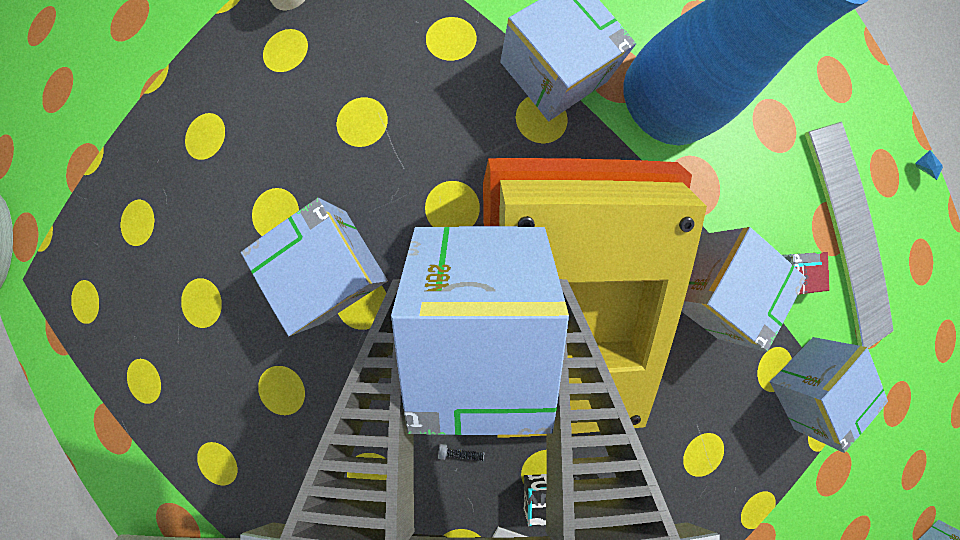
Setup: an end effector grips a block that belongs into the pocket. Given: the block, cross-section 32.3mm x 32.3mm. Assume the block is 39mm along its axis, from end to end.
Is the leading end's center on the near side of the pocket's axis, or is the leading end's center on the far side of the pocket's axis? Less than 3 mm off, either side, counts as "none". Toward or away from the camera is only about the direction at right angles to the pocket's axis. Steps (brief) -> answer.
Leading end at [479, 281], pocket at [602, 330]
Gap along the axis ≈ 4.4 mm
Pushed straight in, it lands at [479, 272]
Its miss has a component of 87.1 px to the near side
Scale that way ≈ 2.79 px/mm
Offset = 87.1 / 2.79 = 31.2 mm
So: near side

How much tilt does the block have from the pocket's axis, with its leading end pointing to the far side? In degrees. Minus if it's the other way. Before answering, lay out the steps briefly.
If it were straight, the block would be seen about 33° from end-on
It's seen about 31° from end-on
Its rear end leans 33 - 31 = 2° to the near side, so its leading end points to the far side
So: 2

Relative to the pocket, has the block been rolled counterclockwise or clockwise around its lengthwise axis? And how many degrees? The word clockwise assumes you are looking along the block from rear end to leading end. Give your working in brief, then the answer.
Across its leading end, its midline runs from [419, 281] to [540, 281]
Matched to the pocket, that would run from [419, 281] to [540, 281]
So it's rolled about 0°
So: 0°

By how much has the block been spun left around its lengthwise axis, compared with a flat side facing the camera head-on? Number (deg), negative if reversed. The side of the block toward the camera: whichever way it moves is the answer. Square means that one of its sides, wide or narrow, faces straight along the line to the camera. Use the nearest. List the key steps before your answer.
Across its leading end, its midline runs from [419, 281] to [540, 281]
Square to the camera, that would run from [419, 281] to [540, 281]
So it's rolled about 0°
So: 0
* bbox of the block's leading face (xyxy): [415, 226, 544, 330]
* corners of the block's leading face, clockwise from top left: [415, 226], [544, 226], [536, 330], [422, 330]
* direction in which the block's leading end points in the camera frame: [0.00, -0.50, 0.87]
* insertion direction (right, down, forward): [-0.04, -0.52, 0.85]
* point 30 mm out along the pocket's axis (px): [628, 401]
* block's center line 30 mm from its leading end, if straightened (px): [485, 357]
